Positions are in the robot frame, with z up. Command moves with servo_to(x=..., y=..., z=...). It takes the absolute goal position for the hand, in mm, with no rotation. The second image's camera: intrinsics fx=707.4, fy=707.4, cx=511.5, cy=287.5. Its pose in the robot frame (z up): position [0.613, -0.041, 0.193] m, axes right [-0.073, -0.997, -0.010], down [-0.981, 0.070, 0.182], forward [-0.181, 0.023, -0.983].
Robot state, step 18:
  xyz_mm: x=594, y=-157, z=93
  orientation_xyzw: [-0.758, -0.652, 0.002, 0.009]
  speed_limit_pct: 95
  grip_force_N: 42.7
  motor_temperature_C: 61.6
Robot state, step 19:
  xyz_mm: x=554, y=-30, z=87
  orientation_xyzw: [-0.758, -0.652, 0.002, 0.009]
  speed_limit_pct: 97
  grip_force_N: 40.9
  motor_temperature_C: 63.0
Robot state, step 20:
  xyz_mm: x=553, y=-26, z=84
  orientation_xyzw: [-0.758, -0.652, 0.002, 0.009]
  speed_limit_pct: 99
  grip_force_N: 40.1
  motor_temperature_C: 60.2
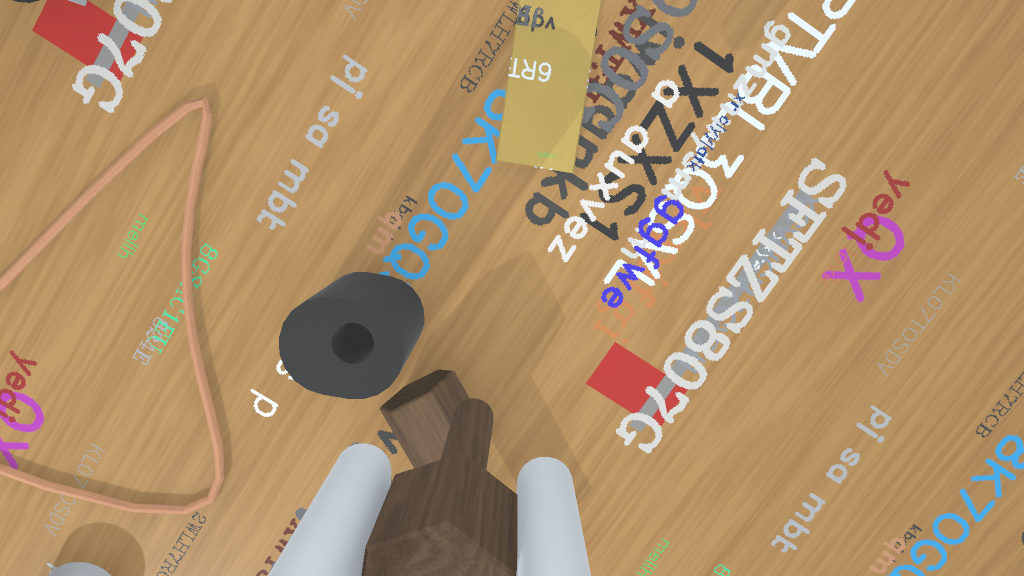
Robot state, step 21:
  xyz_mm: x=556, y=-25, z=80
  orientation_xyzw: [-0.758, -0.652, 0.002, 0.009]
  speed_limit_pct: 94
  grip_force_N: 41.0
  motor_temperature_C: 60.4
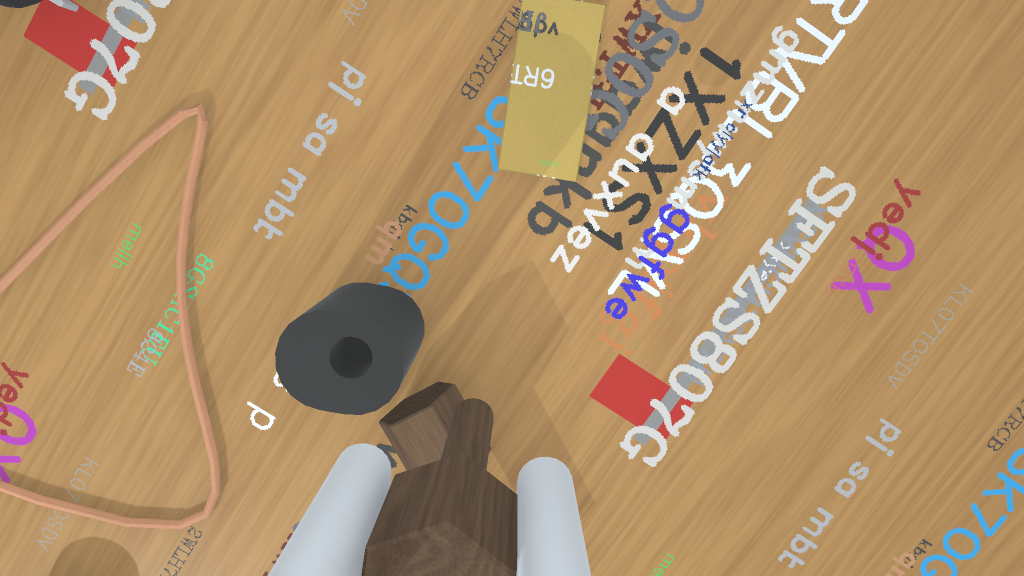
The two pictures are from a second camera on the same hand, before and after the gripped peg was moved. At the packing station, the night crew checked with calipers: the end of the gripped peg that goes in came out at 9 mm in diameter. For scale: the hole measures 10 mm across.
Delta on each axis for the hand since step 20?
x=3, y=1, z=-4
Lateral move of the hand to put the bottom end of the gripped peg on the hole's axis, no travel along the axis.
servo_to(x=570, y=3, z=80)
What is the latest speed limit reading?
94%
